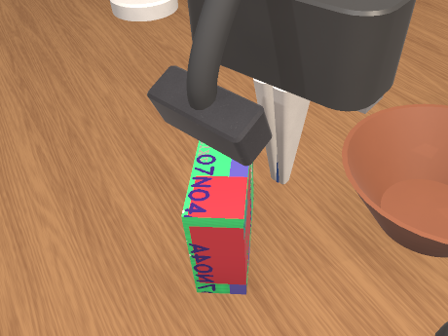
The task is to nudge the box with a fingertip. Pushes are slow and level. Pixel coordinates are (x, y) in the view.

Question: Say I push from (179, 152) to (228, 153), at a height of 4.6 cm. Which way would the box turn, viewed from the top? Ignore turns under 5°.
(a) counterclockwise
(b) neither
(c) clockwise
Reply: c
